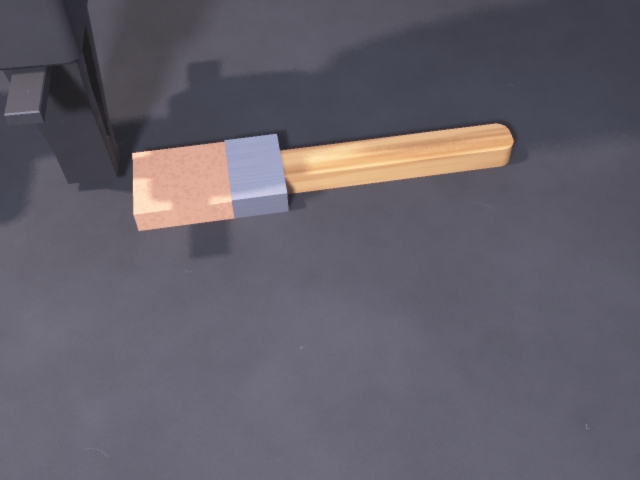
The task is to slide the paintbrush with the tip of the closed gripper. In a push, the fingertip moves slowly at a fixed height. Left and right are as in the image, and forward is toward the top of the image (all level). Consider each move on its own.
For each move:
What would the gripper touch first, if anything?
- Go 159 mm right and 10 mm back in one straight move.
The paintbrush
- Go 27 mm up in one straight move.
Nothing
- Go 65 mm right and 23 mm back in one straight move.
The paintbrush
